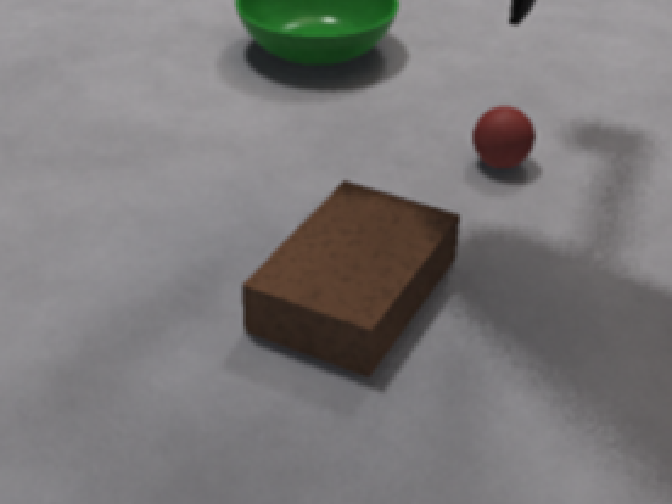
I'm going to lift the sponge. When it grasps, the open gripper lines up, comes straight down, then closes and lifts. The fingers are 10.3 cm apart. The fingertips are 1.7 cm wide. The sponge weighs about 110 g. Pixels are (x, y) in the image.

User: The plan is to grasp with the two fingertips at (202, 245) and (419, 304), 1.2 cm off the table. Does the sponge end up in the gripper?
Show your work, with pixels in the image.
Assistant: Way in: clear.
The fingers overlap it by 1.3 cm from their tips.
Width at the pads: 6.0 cm
Once gripped, the pads press on it about 5° from head-on.
Weight: about 110 g
Center of mass: (355, 271), 1.0 cm horizontally from the middle of where it's gripped
The pads can hold that.
Answer: Yes
